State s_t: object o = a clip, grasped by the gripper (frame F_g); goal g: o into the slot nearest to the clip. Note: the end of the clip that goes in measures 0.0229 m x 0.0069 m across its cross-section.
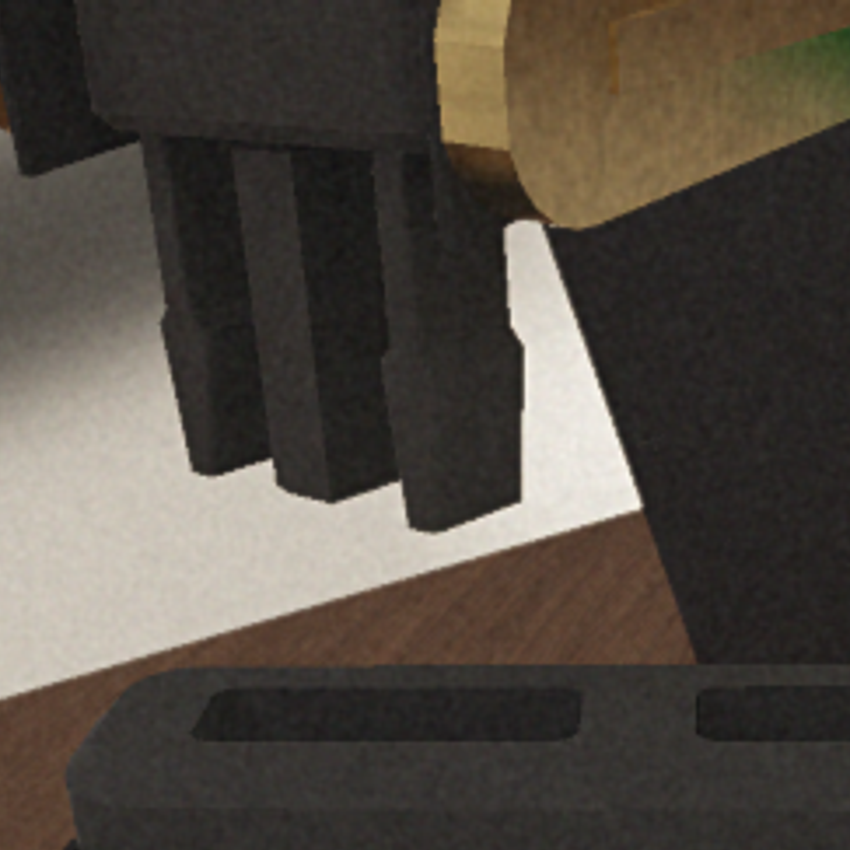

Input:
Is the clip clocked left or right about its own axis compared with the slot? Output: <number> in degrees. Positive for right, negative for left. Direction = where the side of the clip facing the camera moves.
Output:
-37
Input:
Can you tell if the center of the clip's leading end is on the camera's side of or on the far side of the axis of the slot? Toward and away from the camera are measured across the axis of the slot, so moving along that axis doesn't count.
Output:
Camera's side
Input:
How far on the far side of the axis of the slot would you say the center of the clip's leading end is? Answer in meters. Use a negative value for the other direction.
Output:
-0.0038
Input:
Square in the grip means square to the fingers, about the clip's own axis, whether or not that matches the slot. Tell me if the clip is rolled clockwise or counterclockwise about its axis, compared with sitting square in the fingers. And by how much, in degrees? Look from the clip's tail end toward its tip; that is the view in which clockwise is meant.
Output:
7° clockwise
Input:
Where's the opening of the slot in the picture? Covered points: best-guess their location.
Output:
(390, 713)
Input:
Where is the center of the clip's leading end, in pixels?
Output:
(350, 485)
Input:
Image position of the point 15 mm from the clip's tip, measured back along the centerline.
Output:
(319, 204)
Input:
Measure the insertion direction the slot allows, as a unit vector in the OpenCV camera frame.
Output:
[0.03, 0.86, 0.50]
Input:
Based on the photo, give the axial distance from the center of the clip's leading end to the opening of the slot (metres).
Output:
0.0159
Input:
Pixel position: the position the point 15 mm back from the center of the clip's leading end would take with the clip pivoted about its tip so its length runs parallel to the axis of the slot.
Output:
(322, 204)
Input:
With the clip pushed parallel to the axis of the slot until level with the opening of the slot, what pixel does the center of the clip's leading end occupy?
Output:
(376, 741)
